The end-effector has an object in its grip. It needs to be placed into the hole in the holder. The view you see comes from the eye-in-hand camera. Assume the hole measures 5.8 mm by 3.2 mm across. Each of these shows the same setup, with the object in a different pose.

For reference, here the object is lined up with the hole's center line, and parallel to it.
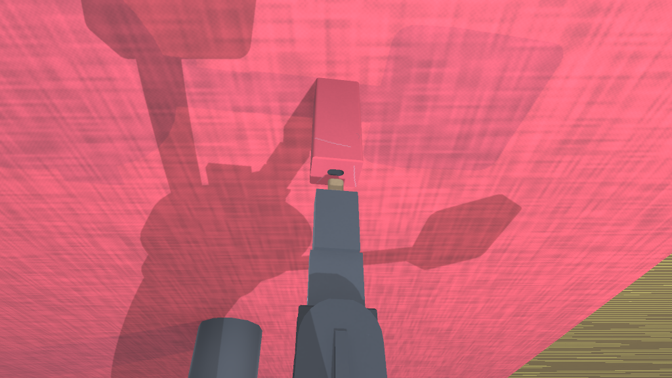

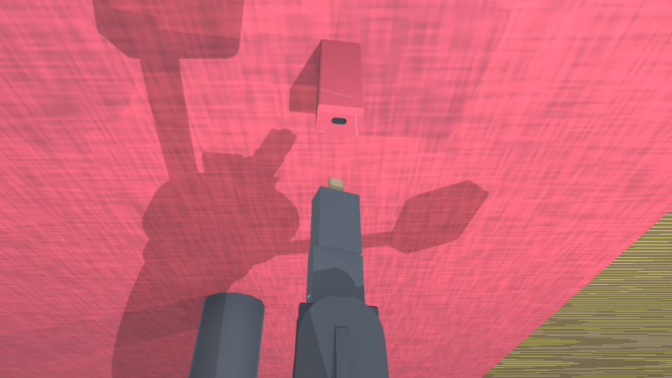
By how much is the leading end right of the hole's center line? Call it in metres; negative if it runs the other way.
-0.0014

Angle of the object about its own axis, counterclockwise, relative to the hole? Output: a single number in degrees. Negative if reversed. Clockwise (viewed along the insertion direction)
-15
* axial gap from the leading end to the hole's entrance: 0.0276 m

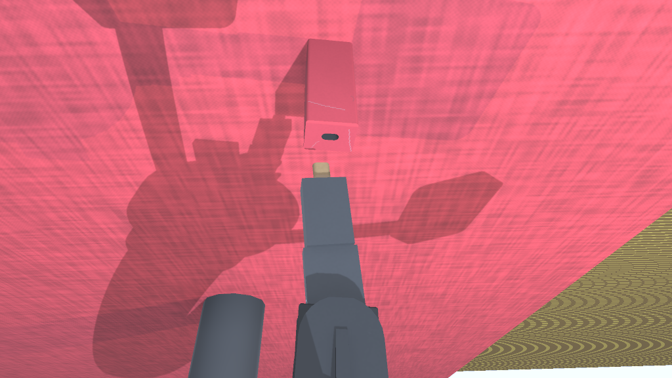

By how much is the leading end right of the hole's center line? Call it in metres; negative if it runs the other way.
-0.0032

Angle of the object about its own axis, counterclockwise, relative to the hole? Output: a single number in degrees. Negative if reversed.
0
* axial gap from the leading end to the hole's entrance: 0.0119 m

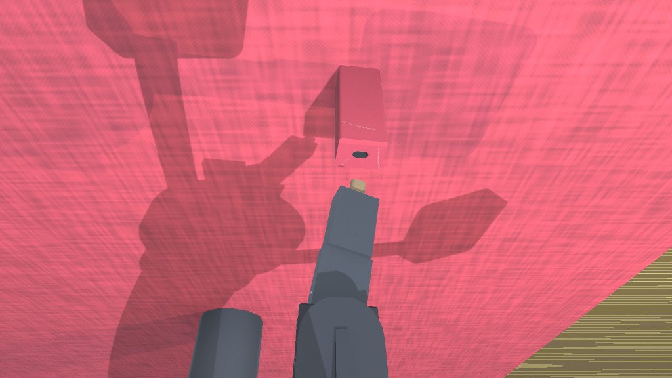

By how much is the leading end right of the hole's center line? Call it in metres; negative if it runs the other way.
-0.0012

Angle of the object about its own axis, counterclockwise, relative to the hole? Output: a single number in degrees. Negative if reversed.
-12
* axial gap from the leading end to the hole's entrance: 0.0130 m

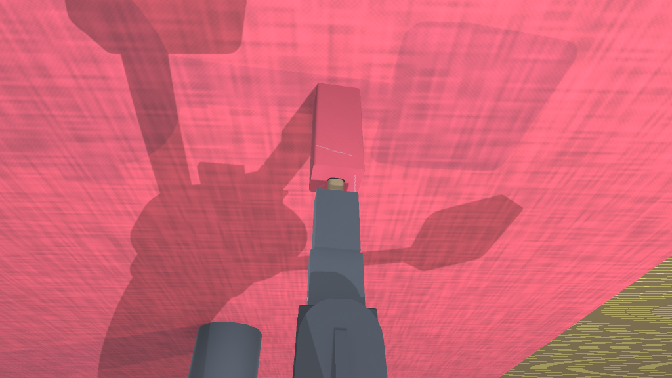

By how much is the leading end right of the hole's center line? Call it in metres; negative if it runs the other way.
-0.0001

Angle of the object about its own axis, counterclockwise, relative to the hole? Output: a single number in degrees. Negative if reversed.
0
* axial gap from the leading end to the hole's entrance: 0.0002 m

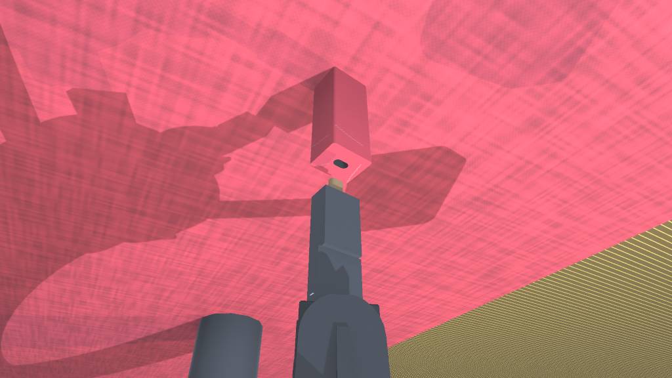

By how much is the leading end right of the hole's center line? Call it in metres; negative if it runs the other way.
-0.0018

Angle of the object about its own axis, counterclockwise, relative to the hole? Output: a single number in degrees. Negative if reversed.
2
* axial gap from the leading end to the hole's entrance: 0.0078 m

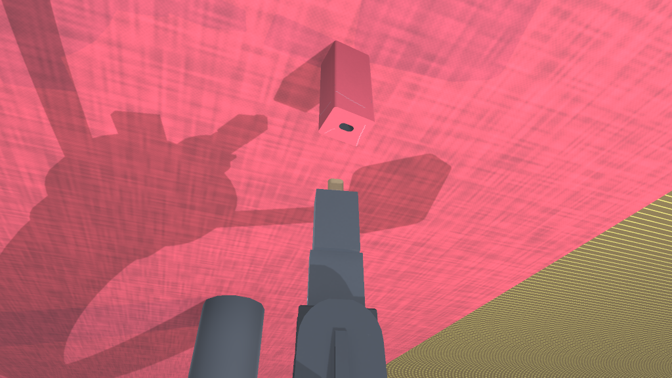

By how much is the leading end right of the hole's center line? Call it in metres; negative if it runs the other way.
-0.0040

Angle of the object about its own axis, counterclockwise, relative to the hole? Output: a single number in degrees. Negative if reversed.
20
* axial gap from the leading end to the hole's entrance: 0.0250 m

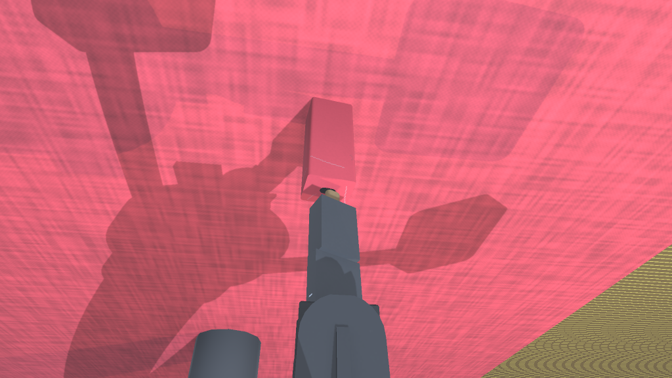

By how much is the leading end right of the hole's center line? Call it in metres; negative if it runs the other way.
0.0016

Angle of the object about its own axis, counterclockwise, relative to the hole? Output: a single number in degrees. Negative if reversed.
-17
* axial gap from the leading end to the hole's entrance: 0.0017 m
